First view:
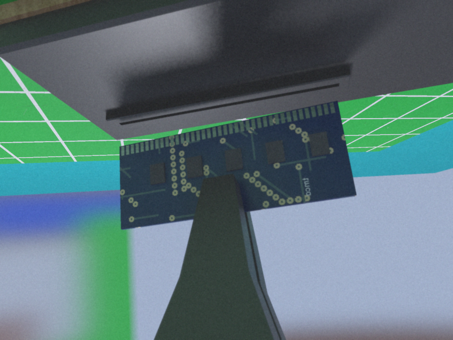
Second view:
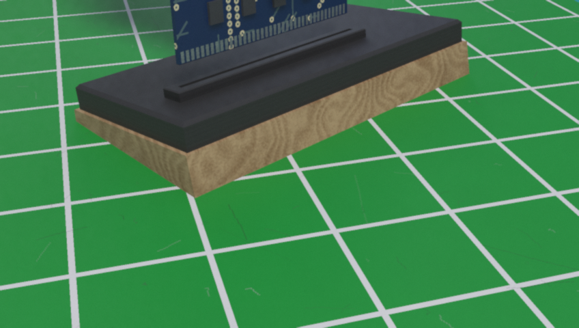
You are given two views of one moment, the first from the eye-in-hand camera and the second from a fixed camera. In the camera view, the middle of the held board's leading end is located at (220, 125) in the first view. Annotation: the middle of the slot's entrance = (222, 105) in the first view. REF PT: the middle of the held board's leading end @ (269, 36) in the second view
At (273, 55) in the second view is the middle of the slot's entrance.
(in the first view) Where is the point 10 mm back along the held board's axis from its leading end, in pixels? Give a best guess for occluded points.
(223, 152)
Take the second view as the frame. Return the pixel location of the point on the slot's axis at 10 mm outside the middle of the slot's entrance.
(270, 27)
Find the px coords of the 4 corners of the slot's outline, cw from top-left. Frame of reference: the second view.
(181, 85), (346, 29), (350, 30), (185, 86)
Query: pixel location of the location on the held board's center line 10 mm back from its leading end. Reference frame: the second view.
(268, 7)
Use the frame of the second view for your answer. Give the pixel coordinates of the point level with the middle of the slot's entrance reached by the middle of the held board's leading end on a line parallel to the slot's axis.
(271, 56)
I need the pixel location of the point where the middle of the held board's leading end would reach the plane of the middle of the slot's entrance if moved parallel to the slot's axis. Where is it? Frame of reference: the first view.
(219, 107)
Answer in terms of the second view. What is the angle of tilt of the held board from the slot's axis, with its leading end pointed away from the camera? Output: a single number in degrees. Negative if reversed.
2
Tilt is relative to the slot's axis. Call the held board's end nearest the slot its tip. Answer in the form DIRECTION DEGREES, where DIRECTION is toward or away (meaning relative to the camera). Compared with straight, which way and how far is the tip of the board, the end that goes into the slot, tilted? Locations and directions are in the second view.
away 2
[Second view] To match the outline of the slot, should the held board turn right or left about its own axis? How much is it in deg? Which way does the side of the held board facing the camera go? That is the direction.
3° left
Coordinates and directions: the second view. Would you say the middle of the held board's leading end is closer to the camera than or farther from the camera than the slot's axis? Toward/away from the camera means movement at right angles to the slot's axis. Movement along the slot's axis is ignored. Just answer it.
Closer
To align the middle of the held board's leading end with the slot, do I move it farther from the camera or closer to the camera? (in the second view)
Farther
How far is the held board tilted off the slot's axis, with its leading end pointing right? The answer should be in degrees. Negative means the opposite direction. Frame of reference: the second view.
-3
